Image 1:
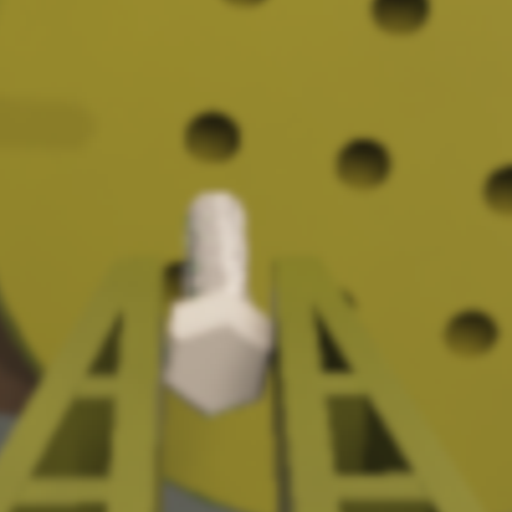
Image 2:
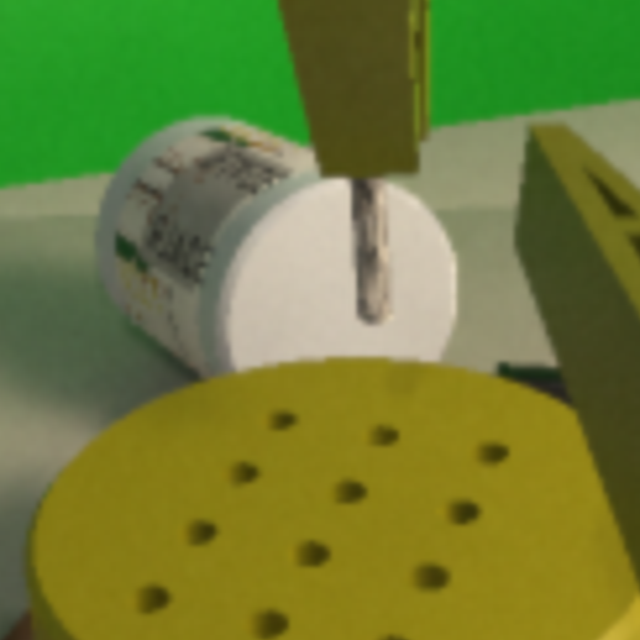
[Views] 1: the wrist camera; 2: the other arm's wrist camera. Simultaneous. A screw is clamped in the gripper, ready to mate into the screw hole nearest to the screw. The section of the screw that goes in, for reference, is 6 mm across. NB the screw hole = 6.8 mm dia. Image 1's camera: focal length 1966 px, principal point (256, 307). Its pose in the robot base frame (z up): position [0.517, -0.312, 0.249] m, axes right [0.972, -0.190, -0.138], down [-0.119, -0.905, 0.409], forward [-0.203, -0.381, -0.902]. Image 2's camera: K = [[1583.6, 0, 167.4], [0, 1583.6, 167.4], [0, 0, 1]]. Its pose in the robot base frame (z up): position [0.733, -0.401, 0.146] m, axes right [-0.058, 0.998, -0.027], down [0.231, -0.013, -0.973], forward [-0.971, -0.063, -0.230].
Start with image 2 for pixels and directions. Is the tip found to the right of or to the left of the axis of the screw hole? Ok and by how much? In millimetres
0 mm
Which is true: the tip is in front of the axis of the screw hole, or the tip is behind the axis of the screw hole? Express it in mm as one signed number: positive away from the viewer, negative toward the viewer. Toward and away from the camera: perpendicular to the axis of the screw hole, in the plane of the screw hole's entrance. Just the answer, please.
0
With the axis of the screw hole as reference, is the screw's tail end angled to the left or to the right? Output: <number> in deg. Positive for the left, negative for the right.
0
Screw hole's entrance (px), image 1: (212, 138)
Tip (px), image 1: (215, 217)
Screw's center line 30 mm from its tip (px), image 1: (217, 348)
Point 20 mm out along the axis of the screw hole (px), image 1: (214, 205)
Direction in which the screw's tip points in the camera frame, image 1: [-0.03, -0.44, 0.90]
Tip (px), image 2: (375, 316)
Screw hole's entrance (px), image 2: (380, 436)
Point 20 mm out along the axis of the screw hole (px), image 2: (374, 337)
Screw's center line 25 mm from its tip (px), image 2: (367, 183)
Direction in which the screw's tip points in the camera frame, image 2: [0.10, 0.92, 0.37]
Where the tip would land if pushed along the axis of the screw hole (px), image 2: (382, 436)
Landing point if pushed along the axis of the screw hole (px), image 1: (213, 135)
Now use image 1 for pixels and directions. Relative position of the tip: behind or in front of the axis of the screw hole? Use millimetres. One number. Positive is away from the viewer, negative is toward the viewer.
0
